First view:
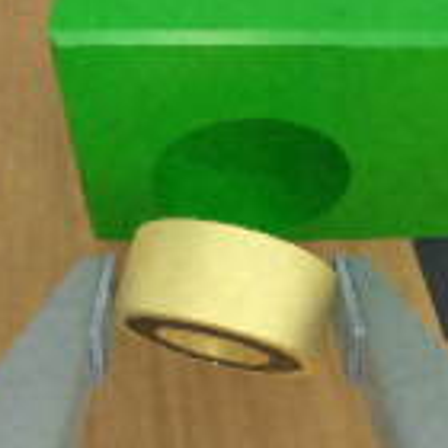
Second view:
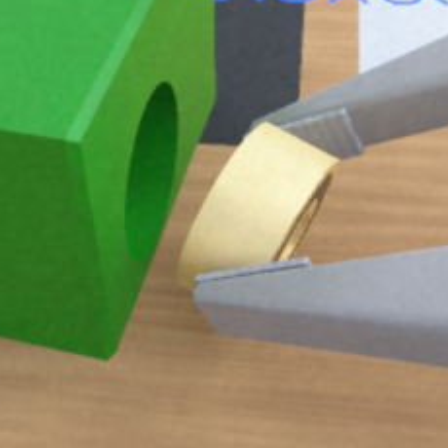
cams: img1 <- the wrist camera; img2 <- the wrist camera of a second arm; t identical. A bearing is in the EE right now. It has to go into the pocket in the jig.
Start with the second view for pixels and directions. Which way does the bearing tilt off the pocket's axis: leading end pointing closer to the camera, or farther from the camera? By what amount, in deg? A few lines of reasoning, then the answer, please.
If it were straight, the bearing would be seen about 81° from end-on
It's seen about 79° from end-on
Its back end leans 81 - 79 = 2° closer to the camera, so its leading end points farther from the camera
Final answer: farther, 2°

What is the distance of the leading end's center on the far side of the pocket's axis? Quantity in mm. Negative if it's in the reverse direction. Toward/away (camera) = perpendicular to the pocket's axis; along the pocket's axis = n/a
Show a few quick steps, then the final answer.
The second view: leading end at (224, 204), pocket at (153, 173)
The first view: leading end at (235, 263), pocket at (251, 182)
Let g be the gap along the axis, d the offset away from the second view's camera, and s the offset downward in the second view
s ≈ 4.8 mm
In the second view it looks 18.3 mm out along the axis: 0.97 g + 0.25 d = 18.3
In the first view it looks -4.1 mm across the axis (right is positive): 0.64 d - 0.77 s = -4.1
Solving: g = 19.0 mm, d = -0.6 mm
Final answer: -0.6

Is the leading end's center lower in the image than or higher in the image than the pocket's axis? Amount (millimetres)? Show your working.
Leading end at (224, 204), pocket at (153, 173)
Gap along the axis ≈ 19.1 mm
Pushed straight in, it lands at (149, 192)
Its miss has a component of 19.2 px down in the image
Scale that way ≈ 4.02 px/mm
Offset = 19.2 / 4.02 = 4.8 mm
Final answer: lower, 4.8 mm

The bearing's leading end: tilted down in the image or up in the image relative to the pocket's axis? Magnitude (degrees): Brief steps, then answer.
Leading end at (224, 204)
10 mm back along its center line: (259, 224)
If it were straight, that would be at (264, 211)
The difference has a component of 13.3 px down in the image
At about 4.14 px/mm, that's 13.3 / 4.14 = 3.2 mm
Its back end leans asin(3.2 / 10) = 19° that way, so its leading end points up in the image
Final answer: up, 19°
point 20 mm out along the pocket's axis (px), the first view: (254, 260)
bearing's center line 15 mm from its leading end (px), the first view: (217, 328)
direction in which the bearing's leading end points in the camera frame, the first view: [0.26, -0.83, 0.50]
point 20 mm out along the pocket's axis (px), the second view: (231, 186)
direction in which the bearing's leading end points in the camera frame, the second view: [-0.84, -0.50, 0.20]
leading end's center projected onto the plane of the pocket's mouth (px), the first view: (234, 190)

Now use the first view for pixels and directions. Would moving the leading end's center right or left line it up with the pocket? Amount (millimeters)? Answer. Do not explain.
right, 4.0 mm

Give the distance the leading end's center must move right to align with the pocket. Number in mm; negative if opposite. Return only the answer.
4.0

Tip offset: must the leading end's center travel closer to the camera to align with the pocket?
yes

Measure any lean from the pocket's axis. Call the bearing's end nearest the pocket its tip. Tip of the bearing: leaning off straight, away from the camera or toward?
Toward

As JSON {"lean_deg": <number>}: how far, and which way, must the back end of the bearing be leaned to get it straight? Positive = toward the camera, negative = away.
{"lean_deg": 11}
